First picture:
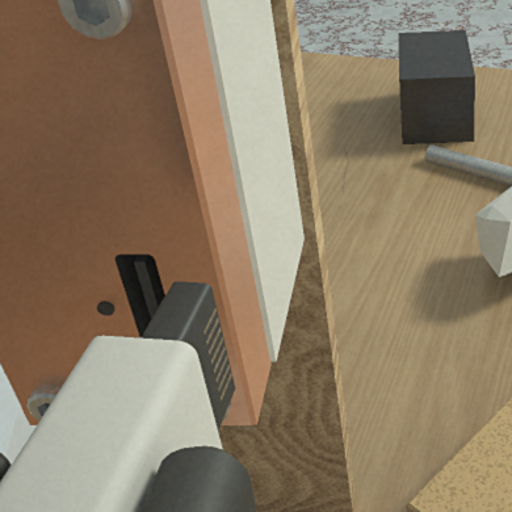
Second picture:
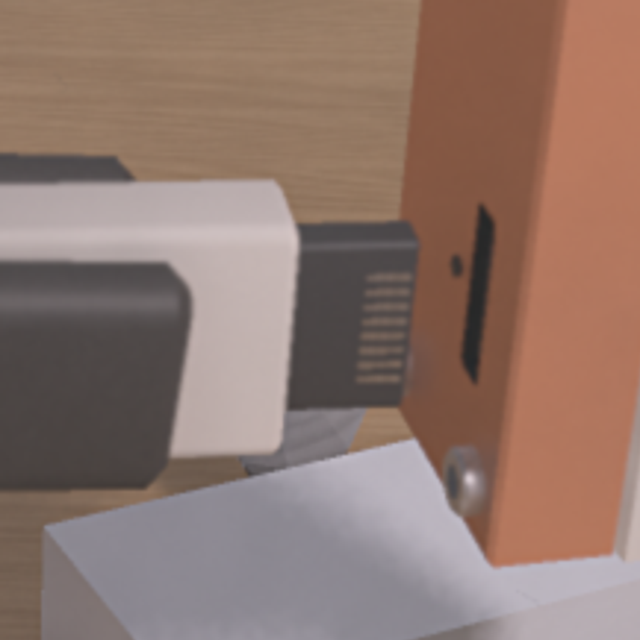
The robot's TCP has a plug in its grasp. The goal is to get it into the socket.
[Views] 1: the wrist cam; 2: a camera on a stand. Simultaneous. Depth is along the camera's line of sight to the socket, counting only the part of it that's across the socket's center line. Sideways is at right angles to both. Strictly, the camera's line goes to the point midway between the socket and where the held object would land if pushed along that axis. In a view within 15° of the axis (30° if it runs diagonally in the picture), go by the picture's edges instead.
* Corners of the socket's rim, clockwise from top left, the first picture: (112, 254), (153, 253), (182, 354), (145, 355)
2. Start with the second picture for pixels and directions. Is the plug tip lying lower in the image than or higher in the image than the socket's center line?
Lower
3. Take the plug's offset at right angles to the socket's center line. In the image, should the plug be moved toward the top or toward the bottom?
Top
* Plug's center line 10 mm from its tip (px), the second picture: (282, 318)
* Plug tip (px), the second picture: (406, 314)
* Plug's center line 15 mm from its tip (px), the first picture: (148, 458)
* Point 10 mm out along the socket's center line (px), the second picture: (363, 304)
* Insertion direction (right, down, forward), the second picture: [0.97, -0.10, 0.21]
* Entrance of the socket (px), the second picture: (478, 295)
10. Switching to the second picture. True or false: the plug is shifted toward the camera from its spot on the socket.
True
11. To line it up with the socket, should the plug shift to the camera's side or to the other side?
the other side
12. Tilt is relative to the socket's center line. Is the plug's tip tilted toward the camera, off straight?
Yes.
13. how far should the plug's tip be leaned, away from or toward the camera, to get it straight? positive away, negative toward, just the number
+5°
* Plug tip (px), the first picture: (206, 337)
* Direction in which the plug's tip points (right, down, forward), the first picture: [0.12, -0.57, 0.81]
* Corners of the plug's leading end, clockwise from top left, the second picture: (410, 217), (421, 241), (402, 410), (392, 384)
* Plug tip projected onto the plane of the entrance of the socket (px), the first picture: (227, 275)
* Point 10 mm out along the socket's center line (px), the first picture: (121, 370)
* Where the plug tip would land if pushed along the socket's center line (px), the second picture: (524, 304)
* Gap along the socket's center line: 9.9 mm
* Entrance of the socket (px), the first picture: (149, 306)
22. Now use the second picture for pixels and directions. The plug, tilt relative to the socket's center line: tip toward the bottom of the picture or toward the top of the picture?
Down
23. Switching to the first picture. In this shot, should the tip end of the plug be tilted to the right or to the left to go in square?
It should be tilted to the left.
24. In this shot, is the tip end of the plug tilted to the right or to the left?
It's tilted to the right.
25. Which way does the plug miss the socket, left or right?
right
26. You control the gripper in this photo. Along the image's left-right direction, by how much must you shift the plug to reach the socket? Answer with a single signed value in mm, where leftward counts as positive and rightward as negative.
+6.8 mm
